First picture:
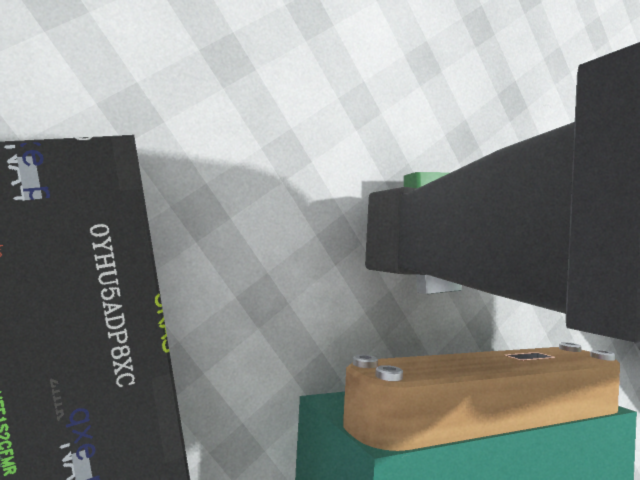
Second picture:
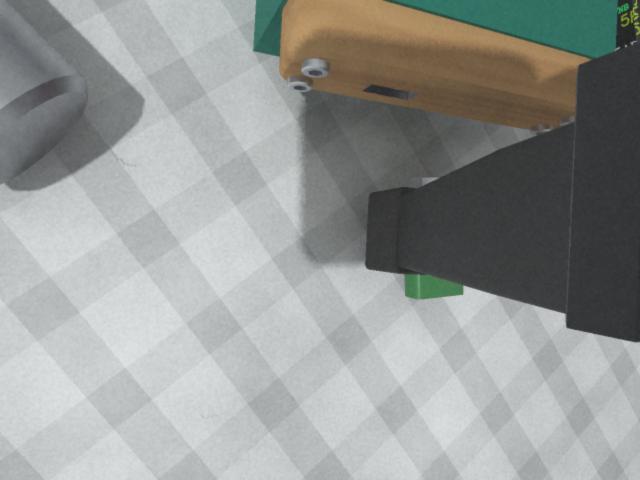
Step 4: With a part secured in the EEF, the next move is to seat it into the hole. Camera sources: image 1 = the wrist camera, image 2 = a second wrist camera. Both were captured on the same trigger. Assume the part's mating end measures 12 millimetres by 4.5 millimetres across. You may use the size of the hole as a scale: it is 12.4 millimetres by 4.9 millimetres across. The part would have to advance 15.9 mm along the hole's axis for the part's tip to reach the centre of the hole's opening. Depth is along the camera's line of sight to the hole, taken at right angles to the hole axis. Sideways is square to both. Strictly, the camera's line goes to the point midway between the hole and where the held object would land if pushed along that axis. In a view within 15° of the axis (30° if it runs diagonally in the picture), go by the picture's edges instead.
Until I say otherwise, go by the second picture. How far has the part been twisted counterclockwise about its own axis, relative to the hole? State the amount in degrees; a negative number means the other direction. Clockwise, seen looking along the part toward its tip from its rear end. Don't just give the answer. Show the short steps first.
Across its tip, its midline runs from (415, 176) to (451, 177)
Matched to the hole, that would run from (415, 177) to (452, 177)
So it's rolled about 2° clockwise
Answer: -2

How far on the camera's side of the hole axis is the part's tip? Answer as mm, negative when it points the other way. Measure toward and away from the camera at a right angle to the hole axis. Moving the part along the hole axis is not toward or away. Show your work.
The second picture: tip at (434, 177), hole at (390, 92)
The first picture: tip at (439, 292), hole at (529, 356)
Let g be the gap along the axis, d the offset away from the second picture's camera, and s the offset to the right in the second picture
s ≈ 11.8 mm
In the second picture it looks 22.1 mm out along the axis: 0.94 g + 0.33 d - 0.02 s = 22.1
In the first picture it looks -23.2 mm across the axis (right is positive): -0.99 d - 0.1 s = -23.2
Solving: g = 16.0 mm, d = 22.2 mm
Answer: -22.2

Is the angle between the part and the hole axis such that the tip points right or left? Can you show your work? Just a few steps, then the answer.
Tip at (434, 177)
30 mm back along its center line: (434, 285)
If it were straight, that would be at (428, 286)
The difference has a component of 6.1 px right
At about 3.74 px/mm, that's 6.1 / 3.74 = 1.6 mm
Its rear end leans asin(1.6 / 30) = 3° that way, so its tip points left
Answer: Left

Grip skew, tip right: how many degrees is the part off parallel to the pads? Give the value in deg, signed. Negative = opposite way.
-6
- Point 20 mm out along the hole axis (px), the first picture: (533, 282)
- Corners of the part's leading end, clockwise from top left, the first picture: (416, 293), (451, 289), (462, 290), (426, 294)
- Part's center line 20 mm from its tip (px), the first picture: (435, 220)
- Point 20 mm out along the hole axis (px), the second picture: (386, 178)
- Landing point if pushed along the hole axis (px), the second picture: (437, 119)
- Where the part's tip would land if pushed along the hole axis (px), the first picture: (436, 349)

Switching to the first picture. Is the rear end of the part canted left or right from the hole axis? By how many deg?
6° left

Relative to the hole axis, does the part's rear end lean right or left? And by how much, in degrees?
6° left
